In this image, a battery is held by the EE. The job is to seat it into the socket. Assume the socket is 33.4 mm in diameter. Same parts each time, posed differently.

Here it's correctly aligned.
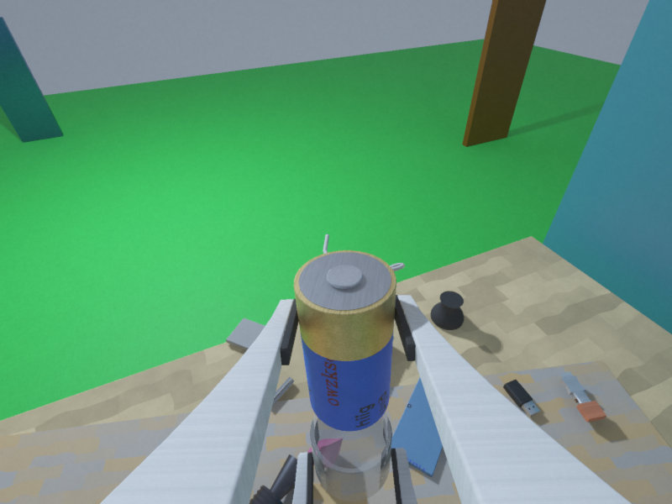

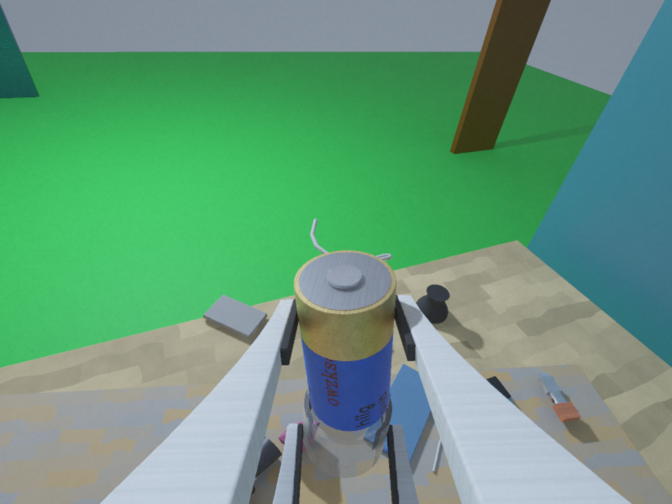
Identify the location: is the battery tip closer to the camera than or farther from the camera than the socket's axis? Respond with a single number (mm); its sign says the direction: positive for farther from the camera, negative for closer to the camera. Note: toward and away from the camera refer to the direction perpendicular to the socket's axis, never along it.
0
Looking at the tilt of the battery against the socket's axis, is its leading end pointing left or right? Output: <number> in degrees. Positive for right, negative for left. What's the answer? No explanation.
+6.3
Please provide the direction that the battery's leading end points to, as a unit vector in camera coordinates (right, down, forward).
[0.05, 0.83, 0.56]

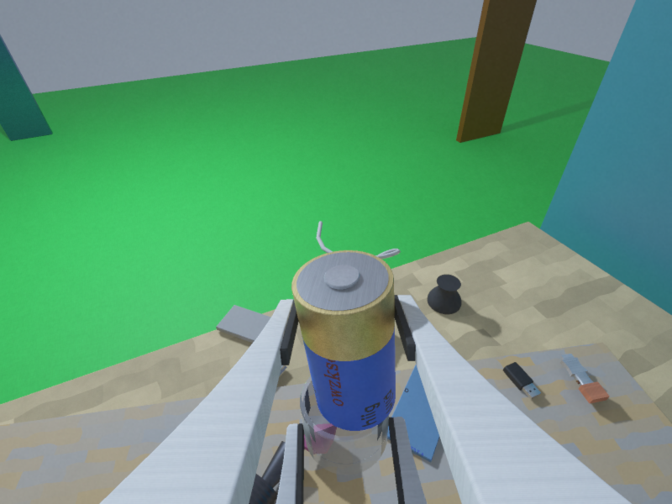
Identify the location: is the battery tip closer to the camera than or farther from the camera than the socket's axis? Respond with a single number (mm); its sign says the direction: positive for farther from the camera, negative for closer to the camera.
0
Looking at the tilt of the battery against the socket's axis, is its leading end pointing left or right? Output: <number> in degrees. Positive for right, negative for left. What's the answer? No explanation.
+3.2
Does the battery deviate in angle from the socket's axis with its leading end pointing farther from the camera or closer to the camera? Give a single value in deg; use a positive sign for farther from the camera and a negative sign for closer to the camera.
0.0
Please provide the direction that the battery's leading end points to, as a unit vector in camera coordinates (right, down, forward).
[0.10, 0.82, 0.56]

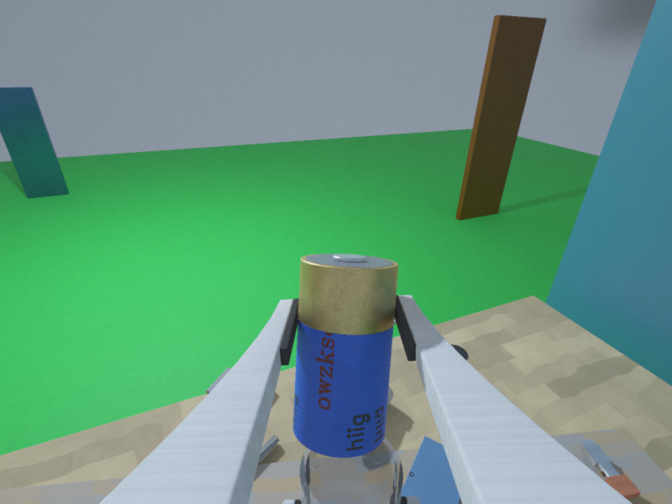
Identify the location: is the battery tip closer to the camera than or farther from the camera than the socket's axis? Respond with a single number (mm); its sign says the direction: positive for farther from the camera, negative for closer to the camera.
+4
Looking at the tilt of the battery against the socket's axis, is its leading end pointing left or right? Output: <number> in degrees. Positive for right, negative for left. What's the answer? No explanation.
-3.0
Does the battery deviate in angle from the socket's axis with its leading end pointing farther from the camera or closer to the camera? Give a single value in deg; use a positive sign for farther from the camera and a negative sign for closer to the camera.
-16.0
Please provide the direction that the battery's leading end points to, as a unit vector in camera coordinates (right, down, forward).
[-0.06, 0.99, 0.12]

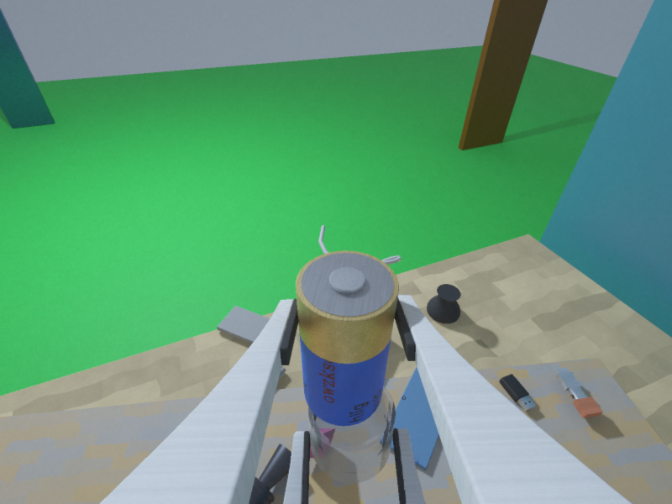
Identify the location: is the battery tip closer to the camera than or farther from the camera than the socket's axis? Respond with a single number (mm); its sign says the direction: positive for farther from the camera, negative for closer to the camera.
+3
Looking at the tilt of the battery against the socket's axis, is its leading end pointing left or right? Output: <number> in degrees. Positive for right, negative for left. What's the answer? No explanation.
-1.1
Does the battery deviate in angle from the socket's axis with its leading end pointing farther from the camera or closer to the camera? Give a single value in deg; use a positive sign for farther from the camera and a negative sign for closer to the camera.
+3.9
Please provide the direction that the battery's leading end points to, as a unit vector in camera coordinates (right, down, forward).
[-0.01, 0.79, 0.61]

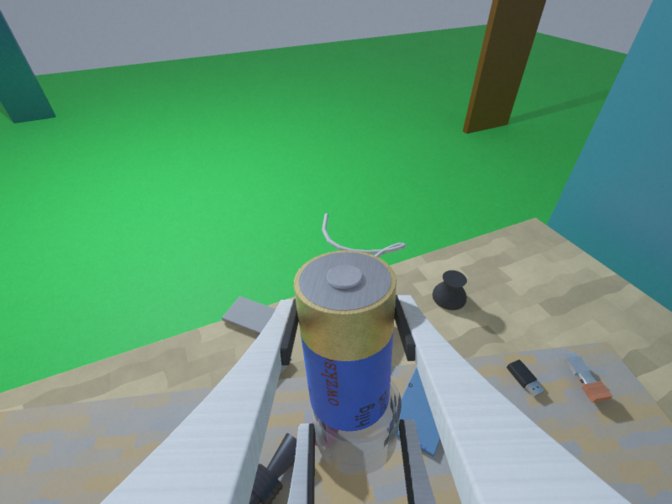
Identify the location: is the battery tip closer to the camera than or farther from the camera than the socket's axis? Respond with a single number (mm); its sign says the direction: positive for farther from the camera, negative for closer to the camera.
0
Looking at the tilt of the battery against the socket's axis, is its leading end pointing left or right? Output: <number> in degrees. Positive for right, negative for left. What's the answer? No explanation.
+0.8
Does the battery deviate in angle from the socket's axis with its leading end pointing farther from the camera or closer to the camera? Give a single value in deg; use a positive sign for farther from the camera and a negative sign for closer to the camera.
-1.7
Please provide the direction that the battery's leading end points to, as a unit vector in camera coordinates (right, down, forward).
[0.05, 0.83, 0.56]
